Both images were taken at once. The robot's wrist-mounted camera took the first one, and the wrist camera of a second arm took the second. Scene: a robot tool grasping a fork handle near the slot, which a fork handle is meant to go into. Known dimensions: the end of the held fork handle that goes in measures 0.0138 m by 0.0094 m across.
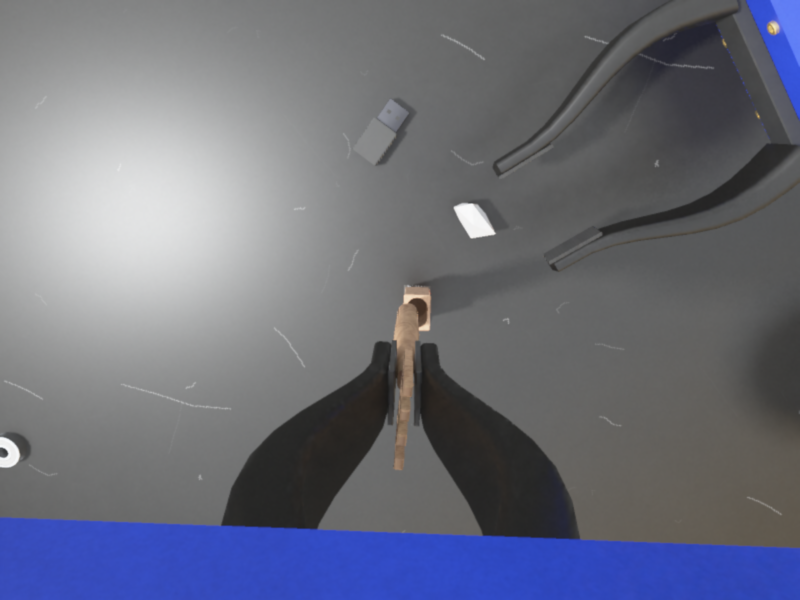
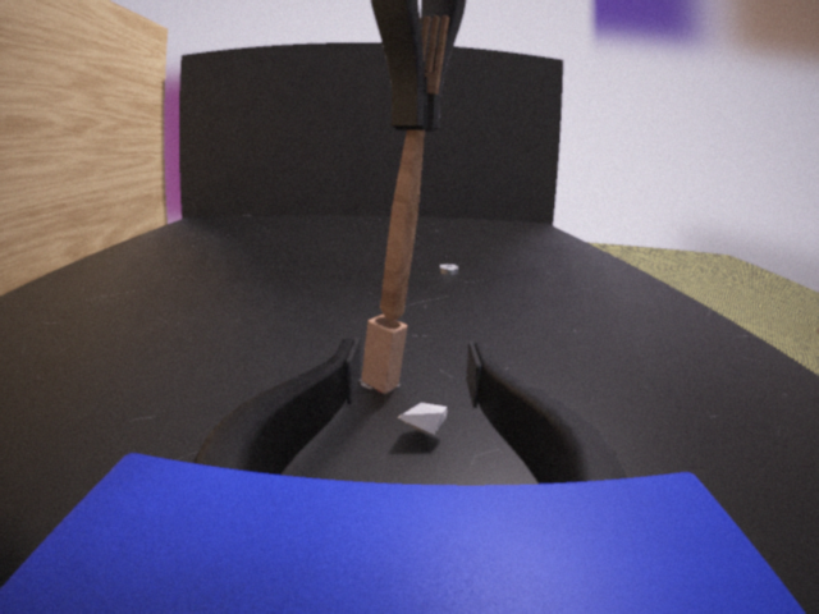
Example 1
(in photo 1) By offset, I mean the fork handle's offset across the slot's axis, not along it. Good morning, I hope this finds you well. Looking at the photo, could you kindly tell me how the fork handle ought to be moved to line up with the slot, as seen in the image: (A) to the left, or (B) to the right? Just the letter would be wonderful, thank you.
B

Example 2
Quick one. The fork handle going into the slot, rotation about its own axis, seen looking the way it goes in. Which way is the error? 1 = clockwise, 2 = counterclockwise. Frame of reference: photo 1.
1

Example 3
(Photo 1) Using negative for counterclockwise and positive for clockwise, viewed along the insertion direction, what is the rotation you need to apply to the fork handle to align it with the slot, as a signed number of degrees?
-5°

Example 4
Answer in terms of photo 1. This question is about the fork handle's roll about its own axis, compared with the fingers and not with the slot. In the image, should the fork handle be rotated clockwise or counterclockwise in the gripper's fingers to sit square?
counterclockwise

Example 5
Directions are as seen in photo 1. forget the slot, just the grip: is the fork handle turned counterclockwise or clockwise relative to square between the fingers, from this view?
clockwise

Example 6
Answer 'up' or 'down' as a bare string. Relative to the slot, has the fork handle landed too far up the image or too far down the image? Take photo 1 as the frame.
down

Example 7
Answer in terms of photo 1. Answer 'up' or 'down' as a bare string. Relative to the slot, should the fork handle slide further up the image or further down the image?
up

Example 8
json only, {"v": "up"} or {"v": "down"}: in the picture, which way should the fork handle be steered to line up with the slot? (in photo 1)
{"v": "up"}
